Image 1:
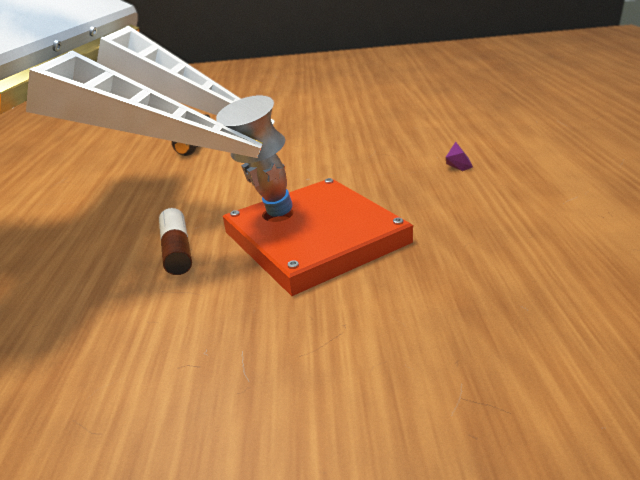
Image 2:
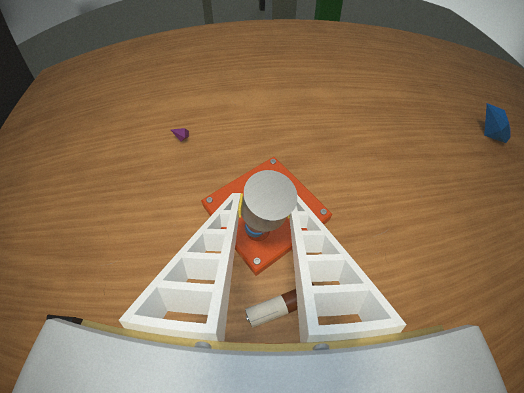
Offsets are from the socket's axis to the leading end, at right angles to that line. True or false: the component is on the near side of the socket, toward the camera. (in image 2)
False
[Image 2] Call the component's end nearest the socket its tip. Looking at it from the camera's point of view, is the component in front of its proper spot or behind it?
behind
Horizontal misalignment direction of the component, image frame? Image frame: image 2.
left
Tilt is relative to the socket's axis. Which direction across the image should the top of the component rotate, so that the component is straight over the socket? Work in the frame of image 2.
Left
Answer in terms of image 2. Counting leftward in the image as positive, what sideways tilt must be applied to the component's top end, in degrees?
9°
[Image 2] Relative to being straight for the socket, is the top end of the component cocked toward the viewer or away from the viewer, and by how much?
Toward the viewer, 9°
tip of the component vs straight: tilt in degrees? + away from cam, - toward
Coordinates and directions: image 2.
+9°
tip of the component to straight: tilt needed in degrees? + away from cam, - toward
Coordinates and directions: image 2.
-9°
